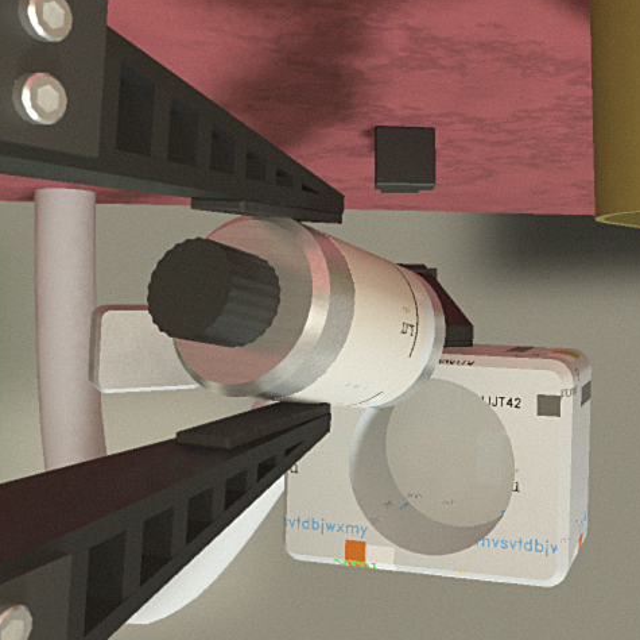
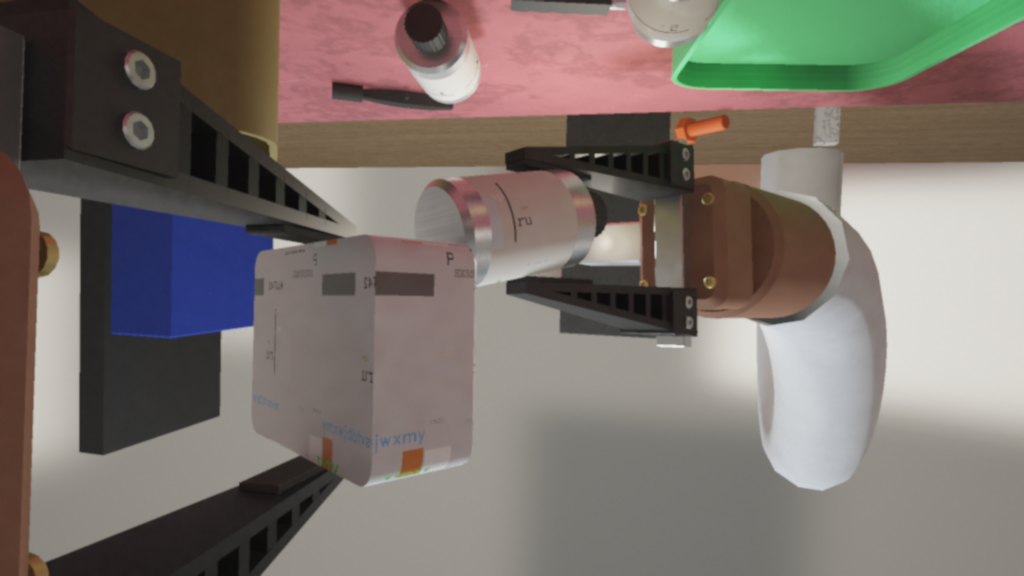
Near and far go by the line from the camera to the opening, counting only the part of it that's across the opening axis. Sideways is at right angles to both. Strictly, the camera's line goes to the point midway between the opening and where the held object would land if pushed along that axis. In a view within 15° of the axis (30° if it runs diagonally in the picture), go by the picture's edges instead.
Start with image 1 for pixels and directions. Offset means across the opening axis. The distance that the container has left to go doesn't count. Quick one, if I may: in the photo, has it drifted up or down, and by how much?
Up, 32.3 mm
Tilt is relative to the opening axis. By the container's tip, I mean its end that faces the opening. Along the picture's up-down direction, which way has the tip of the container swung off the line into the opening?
Downward
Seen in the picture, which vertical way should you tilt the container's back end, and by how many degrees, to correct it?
Down, 13°
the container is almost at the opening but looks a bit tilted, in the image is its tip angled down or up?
its tip is angled down.
